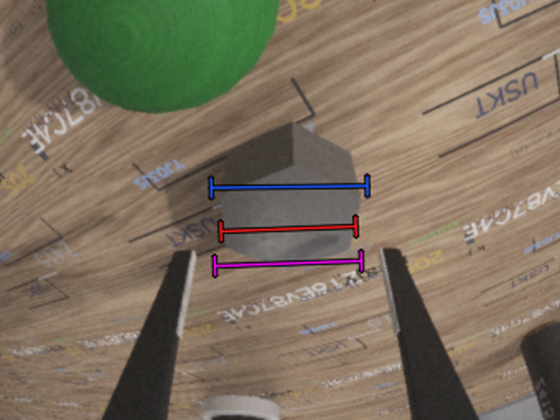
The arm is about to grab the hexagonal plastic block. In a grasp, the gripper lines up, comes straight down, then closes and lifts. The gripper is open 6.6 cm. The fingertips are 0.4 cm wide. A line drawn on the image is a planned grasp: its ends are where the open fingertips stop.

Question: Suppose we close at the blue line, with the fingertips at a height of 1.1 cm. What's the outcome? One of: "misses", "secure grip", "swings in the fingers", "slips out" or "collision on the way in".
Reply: secure grip
